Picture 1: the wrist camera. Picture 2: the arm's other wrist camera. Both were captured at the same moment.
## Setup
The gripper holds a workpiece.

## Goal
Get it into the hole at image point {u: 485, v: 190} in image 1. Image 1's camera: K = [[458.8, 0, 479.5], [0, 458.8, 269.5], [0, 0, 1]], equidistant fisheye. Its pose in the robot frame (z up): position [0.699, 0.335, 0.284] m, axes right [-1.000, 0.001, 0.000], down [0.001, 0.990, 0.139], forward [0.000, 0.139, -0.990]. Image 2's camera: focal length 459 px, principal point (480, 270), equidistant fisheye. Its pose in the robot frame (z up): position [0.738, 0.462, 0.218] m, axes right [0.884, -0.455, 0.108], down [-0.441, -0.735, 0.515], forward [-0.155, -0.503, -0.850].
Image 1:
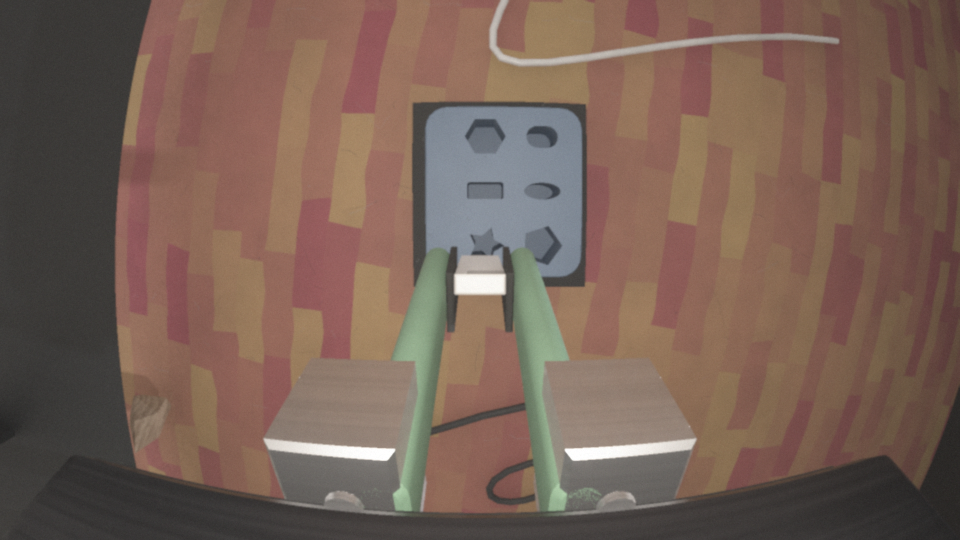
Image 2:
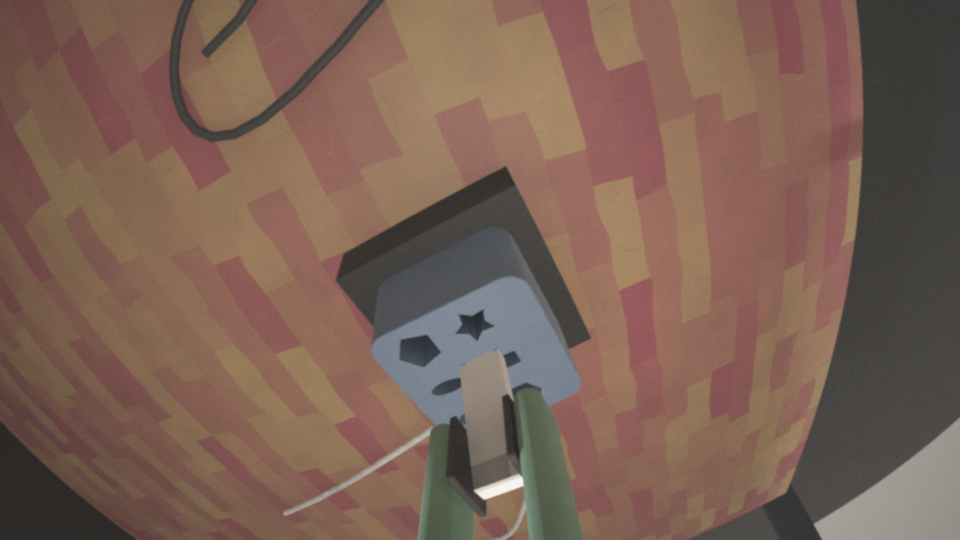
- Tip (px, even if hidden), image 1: (479, 262)
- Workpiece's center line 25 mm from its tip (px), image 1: (479, 271)
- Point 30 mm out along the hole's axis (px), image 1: (486, 188)
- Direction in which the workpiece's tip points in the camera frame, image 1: [0.00, -0.14, 0.99]
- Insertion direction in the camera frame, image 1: [0.00, -0.14, 0.99]
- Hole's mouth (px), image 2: (500, 363)
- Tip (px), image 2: (481, 360)
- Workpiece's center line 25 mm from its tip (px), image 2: (490, 413)
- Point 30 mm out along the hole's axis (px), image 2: (511, 414)
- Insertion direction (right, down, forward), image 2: [-0.11, -0.52, 0.85]
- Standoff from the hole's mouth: 27.3 mm
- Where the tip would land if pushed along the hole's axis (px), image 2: (474, 314)
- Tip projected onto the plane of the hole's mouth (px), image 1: (479, 255)
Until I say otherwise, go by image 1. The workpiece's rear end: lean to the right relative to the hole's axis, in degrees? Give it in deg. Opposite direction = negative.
0
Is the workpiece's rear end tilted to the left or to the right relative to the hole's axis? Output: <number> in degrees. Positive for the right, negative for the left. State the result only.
0
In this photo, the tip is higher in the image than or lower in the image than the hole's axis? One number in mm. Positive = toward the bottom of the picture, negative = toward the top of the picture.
30.1
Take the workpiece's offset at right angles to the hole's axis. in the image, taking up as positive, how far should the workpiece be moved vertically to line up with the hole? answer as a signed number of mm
+30.1 mm
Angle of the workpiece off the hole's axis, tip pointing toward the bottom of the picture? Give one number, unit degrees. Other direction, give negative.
0
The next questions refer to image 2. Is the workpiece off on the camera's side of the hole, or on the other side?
the camera's side
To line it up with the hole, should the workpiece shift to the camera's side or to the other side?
the other side
